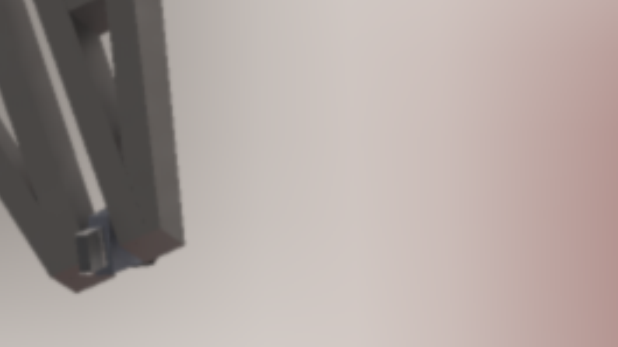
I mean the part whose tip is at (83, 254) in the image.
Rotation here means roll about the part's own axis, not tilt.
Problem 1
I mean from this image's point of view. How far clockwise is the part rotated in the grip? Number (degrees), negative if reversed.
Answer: 17
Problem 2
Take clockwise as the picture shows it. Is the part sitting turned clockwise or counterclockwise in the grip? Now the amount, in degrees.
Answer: 17° clockwise
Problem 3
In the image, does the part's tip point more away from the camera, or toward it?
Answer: Toward
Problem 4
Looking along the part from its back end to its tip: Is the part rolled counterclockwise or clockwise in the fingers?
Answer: Counterclockwise
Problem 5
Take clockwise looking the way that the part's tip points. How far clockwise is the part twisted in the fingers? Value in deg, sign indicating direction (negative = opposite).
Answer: -17
